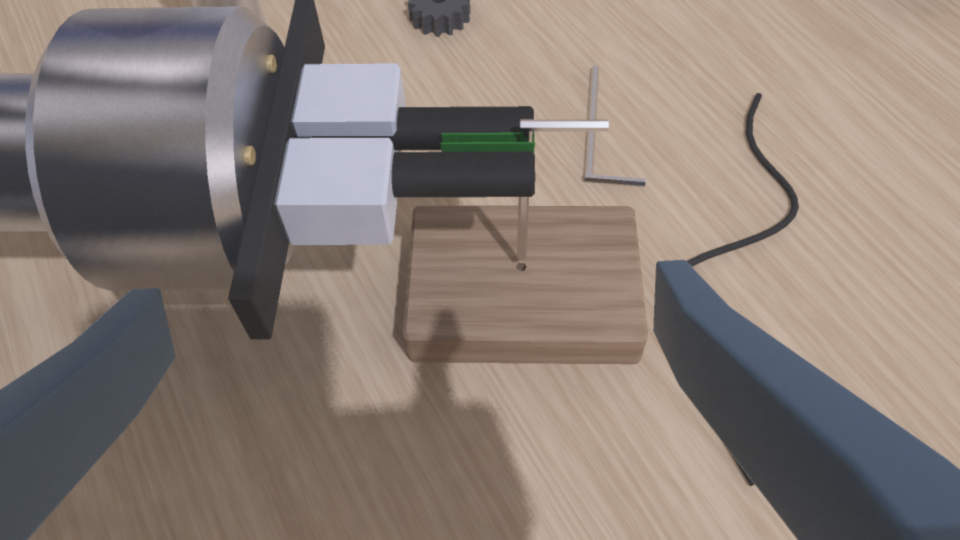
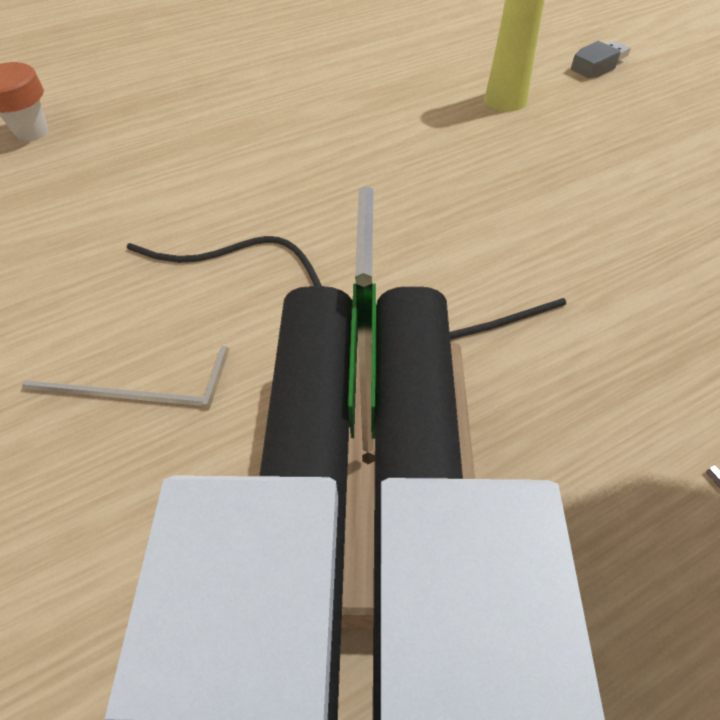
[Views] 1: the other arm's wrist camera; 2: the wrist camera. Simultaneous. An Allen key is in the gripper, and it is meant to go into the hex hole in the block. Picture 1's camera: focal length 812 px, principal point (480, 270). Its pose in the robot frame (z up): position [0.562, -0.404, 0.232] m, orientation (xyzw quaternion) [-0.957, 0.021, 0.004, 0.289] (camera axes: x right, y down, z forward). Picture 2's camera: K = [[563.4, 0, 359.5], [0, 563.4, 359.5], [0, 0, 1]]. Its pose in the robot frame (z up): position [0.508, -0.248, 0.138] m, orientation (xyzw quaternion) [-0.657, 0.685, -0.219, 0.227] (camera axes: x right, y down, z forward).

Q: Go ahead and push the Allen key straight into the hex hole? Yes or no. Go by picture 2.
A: Yes. It's lined up and straight, so guide it straight in.
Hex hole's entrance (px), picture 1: (521, 266)
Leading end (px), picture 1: (521, 256)
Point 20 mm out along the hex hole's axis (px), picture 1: (522, 232)
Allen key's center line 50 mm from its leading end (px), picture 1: (525, 157)
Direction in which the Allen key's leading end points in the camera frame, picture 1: [0.02, 0.55, 0.83]
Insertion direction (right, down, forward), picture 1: [0.02, 0.55, 0.83]
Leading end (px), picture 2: (368, 447)
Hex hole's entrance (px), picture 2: (368, 458)
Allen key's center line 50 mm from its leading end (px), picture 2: (365, 322)
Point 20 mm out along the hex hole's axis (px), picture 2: (367, 420)
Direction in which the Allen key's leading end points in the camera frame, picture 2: [0.02, 0.60, 0.80]
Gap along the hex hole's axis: 6 mm
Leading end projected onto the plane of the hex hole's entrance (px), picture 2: (368, 458)
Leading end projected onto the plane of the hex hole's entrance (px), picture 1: (521, 266)

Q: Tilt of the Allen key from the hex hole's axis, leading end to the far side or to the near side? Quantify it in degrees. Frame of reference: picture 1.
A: 0 degrees
